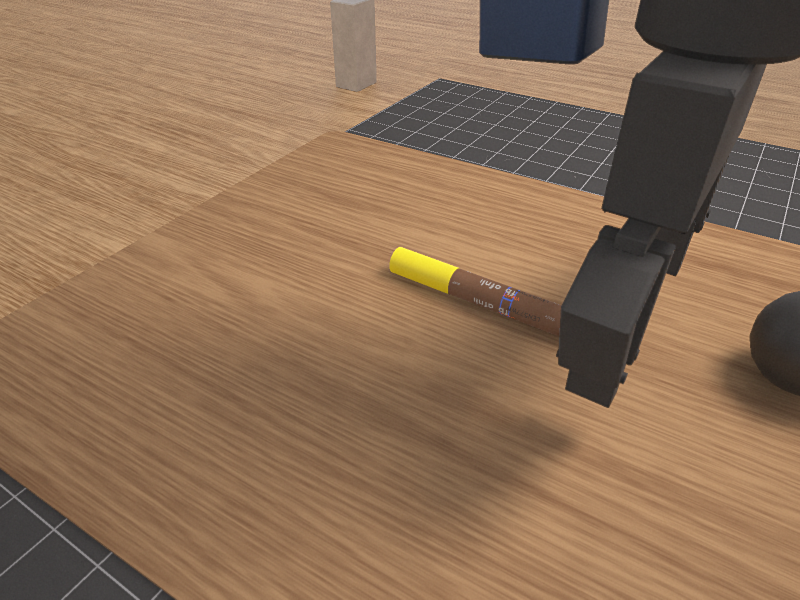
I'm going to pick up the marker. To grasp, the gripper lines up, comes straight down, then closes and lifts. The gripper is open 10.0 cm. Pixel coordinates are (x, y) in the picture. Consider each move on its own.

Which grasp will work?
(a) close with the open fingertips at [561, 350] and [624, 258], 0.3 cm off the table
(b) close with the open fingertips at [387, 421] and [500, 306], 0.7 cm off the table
(a)
